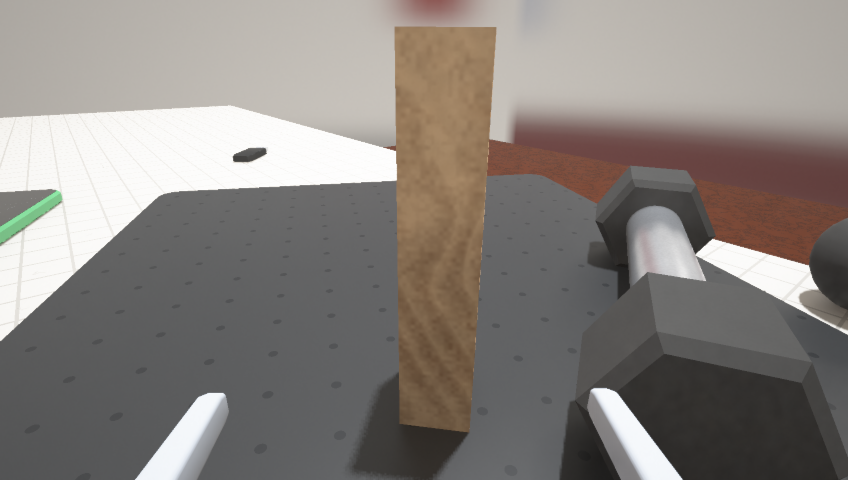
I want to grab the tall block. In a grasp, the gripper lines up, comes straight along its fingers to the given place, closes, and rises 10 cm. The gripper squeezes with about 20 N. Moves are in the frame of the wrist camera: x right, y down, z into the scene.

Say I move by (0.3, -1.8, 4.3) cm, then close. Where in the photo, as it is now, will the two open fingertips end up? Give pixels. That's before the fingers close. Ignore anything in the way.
(306, 282) and (543, 281)

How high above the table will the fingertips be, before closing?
4.0 cm

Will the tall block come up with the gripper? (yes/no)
yes

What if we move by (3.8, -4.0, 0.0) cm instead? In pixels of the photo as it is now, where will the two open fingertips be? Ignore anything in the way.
(436, 184) and (792, 185)

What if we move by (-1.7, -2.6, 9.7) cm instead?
(292, 247) and (456, 247)
